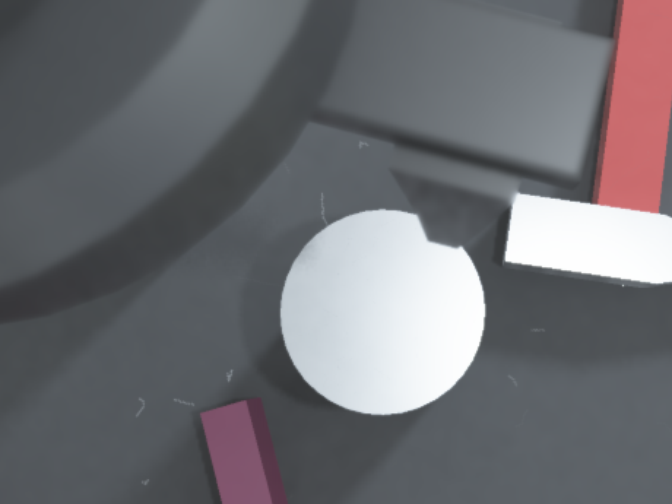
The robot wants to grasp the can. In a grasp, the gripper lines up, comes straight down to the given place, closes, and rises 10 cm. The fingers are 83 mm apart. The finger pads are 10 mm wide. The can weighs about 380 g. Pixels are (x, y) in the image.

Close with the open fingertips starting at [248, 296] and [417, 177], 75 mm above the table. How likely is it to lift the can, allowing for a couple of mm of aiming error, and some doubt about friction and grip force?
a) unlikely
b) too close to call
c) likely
a
